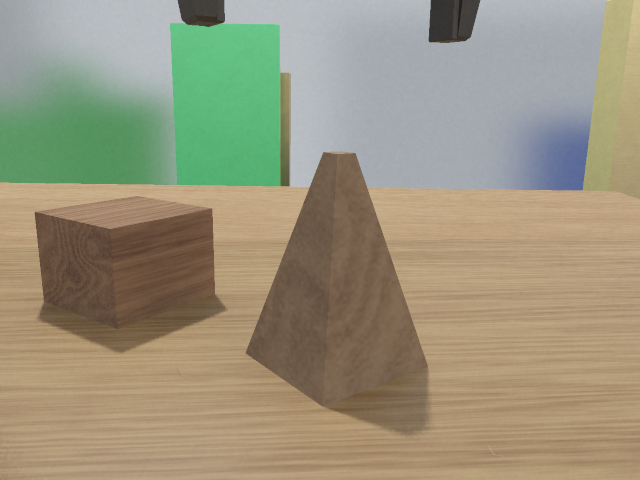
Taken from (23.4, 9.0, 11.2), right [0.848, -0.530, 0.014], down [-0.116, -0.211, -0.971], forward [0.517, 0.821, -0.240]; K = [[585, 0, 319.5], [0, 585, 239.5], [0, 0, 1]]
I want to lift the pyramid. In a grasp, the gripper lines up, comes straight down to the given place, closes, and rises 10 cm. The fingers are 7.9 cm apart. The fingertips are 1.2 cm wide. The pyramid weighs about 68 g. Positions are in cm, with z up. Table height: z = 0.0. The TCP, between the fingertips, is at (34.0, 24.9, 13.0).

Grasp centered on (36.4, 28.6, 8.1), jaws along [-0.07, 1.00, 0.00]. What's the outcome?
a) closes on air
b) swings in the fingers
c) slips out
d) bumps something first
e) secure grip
e
